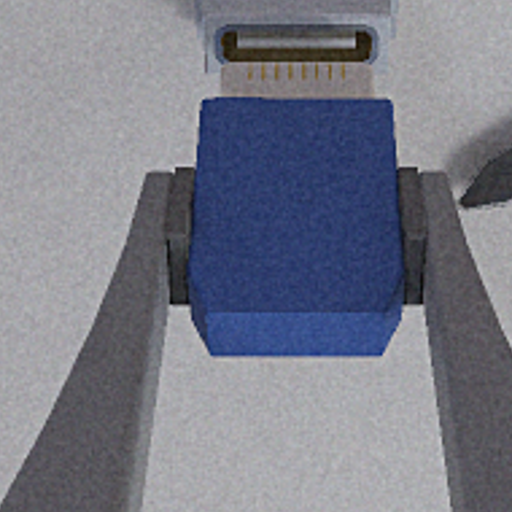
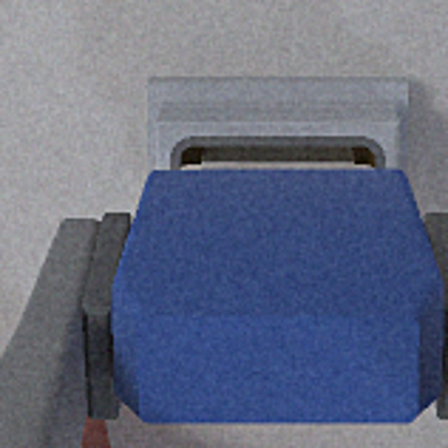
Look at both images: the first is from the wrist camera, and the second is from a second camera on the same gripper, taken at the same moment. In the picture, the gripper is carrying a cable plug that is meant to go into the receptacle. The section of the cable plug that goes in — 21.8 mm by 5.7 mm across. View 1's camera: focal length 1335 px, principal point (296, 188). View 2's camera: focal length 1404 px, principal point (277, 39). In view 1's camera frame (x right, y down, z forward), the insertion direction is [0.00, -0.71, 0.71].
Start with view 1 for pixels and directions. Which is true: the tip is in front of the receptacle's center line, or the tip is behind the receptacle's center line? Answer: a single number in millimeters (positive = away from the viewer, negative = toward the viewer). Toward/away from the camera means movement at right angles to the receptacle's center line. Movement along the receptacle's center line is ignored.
-0.1
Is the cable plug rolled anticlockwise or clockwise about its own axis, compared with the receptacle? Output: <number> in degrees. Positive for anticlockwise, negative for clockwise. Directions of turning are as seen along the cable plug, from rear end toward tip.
0.0
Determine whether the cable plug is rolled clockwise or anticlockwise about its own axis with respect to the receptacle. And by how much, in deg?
0.0°
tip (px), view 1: (296, 76)
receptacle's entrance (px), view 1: (296, 46)
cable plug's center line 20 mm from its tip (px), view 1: (296, 174)
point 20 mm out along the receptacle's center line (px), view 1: (296, 138)
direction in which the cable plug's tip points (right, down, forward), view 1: [0.00, -0.71, 0.71]
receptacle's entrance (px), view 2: (277, 171)
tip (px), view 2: (277, 189)
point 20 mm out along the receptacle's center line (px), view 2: (277, 226)
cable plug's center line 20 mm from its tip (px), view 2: (277, 250)
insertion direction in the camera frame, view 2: [0.00, -0.18, 0.98]
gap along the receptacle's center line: 7.0 mm
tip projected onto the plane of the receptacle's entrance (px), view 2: (277, 171)
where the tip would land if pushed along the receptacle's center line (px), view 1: (296, 46)
